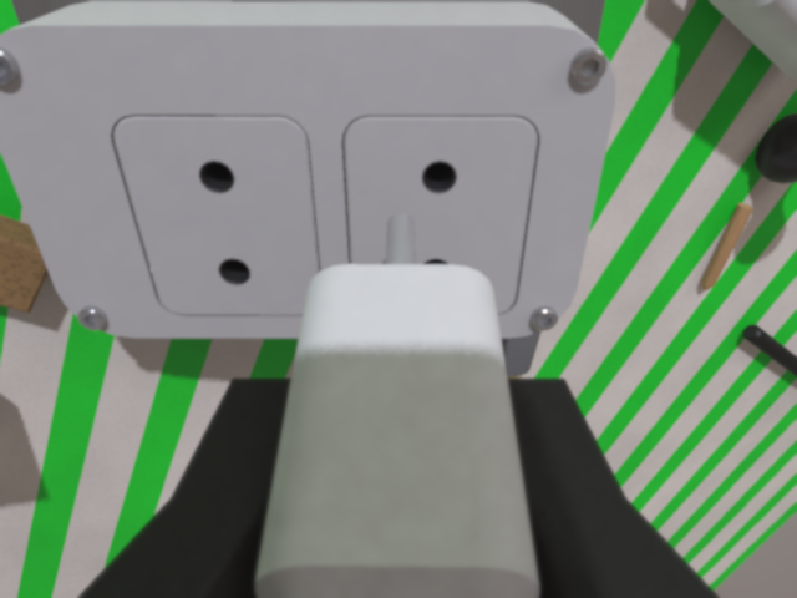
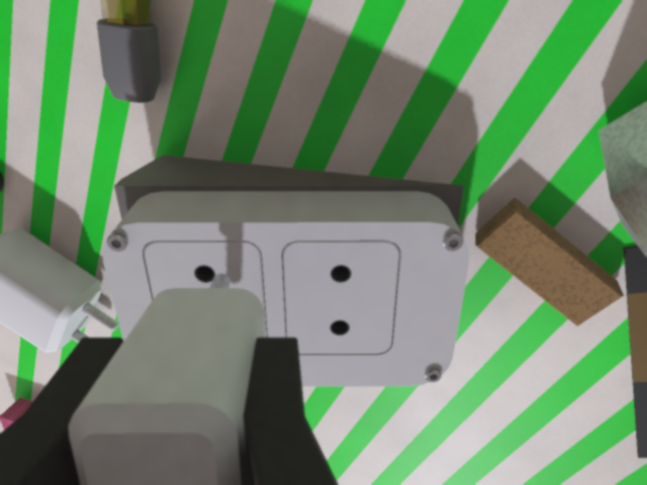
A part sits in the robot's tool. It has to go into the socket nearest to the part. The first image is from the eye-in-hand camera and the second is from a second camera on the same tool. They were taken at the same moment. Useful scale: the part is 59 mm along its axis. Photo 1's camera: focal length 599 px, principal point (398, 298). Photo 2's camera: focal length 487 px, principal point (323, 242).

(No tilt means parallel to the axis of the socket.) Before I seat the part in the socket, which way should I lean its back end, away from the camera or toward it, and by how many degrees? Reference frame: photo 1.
Toward the camera, by 8 degrees.
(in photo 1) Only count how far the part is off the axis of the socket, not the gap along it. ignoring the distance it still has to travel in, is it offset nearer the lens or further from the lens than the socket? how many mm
further from the lens, 3 mm
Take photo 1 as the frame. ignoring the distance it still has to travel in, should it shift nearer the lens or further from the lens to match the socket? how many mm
nearer the lens, 3 mm
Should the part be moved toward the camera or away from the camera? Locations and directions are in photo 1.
toward the camera
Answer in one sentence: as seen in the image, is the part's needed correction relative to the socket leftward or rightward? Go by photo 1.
Its needed correction is rightward.
